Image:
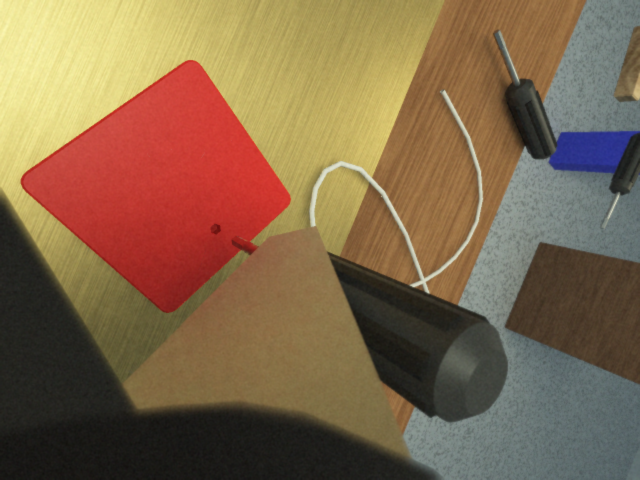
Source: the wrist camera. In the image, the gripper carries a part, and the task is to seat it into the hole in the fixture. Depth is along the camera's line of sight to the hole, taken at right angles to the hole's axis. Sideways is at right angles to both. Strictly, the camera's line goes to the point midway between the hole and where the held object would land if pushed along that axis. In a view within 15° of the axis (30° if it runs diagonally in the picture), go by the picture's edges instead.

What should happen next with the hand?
It's lined up and straight, so slide it straight in.
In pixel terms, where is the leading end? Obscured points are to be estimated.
(236, 240)
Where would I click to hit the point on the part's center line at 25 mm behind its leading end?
(267, 258)
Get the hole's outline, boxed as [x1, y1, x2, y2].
[210, 223, 220, 234]
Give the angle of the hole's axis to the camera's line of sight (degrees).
22
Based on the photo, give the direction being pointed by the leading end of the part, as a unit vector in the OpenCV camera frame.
[-0.55, -0.21, 0.81]
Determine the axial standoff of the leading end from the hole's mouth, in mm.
21
